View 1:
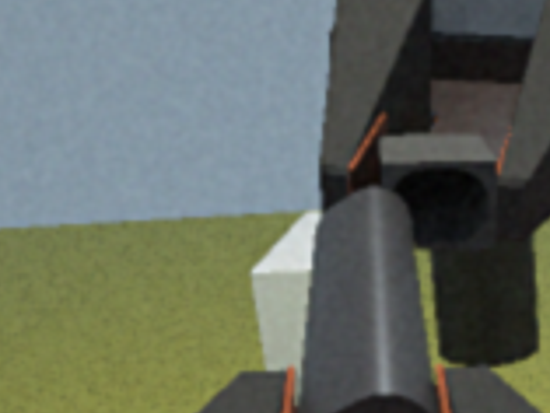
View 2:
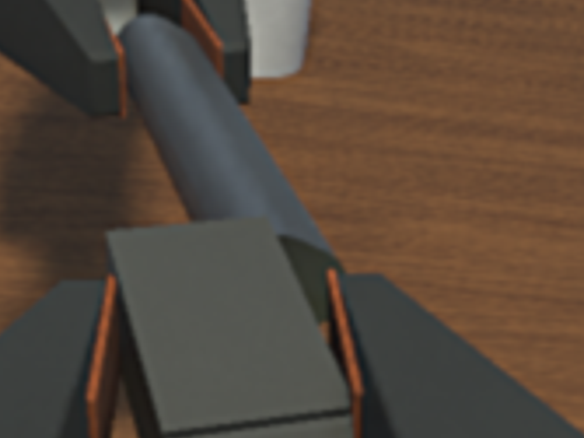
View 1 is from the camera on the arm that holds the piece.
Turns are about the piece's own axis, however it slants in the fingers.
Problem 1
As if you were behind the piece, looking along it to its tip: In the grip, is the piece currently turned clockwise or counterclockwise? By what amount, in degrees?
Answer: Counterclockwise, 31°
